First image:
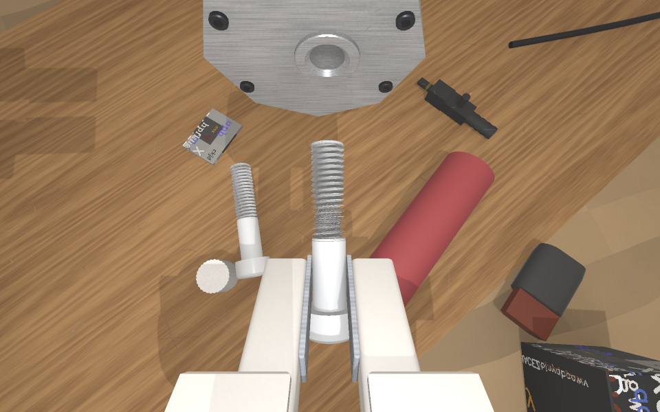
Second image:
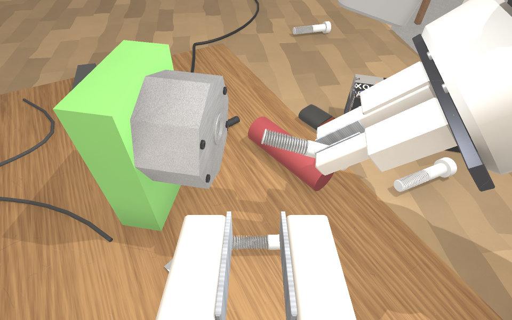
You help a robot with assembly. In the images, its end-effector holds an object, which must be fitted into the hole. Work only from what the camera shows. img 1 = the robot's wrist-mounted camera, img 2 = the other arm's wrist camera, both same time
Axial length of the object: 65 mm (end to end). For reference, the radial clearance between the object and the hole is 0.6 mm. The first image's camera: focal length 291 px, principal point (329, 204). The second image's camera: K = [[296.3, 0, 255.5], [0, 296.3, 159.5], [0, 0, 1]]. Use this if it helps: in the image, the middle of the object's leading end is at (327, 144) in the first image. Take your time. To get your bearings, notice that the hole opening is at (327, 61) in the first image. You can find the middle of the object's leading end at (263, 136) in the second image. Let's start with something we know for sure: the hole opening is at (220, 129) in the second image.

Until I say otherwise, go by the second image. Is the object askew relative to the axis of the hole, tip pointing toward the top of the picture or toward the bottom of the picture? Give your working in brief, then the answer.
Tip at (263, 136)
30 mm back along its center line: (302, 146)
If it were straight, that would be at (304, 141)
The difference has a component of 5.5 px toward the bottom of the picture
At about 1.38 px/mm, that's 5.5 / 1.38 = 4.0 mm
Its tail end leans asin(4.0 / 30) = 8° that way, so its tip points toward the top of the picture
=> up
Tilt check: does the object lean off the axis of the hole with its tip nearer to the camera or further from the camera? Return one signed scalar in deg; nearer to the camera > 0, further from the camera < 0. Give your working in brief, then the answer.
If it were straight, the object would be seen about 85° from end-on
It's seen about 94° from end-on
Its tail end leans 94 - 85 = 9° further from the camera, so its tip points nearer to the camera
=> 9
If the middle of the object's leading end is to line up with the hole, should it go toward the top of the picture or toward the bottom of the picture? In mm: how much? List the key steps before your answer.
Tip at (263, 136), hole at (220, 129)
Gap along the axis ≈ 32.2 mm
Pushed straight in, it lands at (220, 130)
Its miss has a component of 1.8 px toward the bottom of the picture
Scale that way ≈ 1.36 px/mm
Offset = 1.8 / 1.36 = 1.3 mm
=> up, 1.3 mm
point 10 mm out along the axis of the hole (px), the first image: (327, 85)
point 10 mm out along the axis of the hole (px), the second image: (233, 130)
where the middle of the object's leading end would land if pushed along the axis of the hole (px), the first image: (327, 65)
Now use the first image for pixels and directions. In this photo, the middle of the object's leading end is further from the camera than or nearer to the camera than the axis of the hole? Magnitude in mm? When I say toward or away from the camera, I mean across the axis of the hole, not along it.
further, 1.9 mm
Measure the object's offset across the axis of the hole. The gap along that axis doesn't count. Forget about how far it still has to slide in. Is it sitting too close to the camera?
No
